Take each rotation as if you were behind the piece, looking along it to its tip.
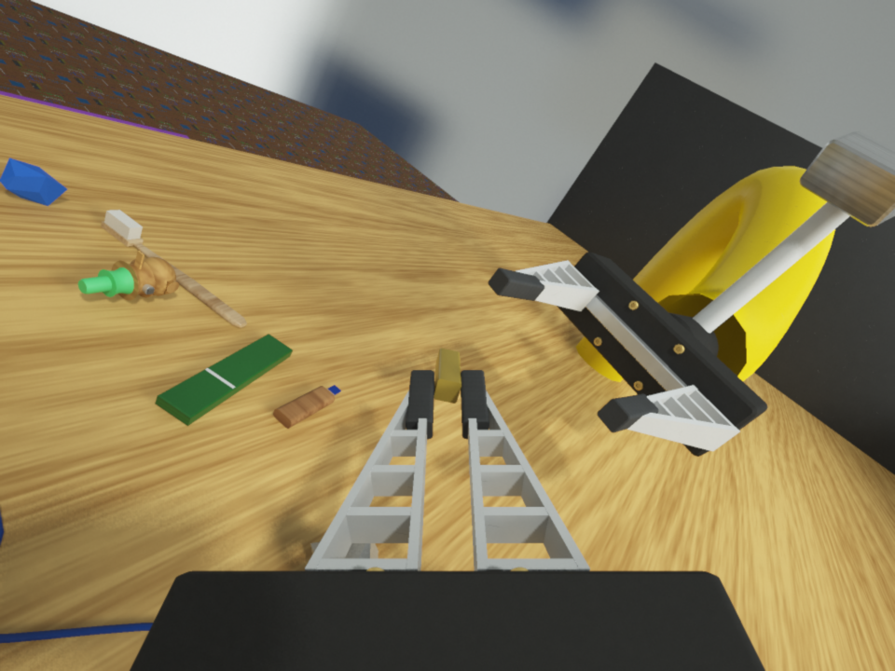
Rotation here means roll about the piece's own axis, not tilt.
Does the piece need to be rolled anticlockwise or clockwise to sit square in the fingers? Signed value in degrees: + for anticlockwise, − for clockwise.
+13.4
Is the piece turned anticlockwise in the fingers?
no
